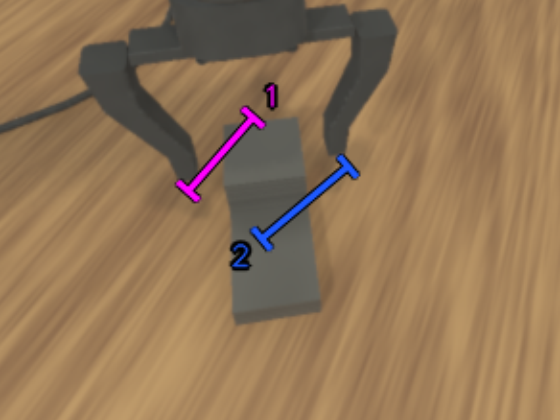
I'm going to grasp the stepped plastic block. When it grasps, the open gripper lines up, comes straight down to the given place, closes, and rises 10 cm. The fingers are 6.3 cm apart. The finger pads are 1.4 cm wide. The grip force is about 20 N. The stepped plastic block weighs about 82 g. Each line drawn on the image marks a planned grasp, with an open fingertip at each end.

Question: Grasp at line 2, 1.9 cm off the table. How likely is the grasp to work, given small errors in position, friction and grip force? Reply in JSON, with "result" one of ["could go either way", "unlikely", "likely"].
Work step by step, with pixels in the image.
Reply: Open fingertips: (261, 238) and (347, 166)
Way in: clear.
The fingers overlap it by 1.6 cm from their tips.
They only catch its edge, so the first finger pushes it aside.
Answer: {"result": "unlikely"}
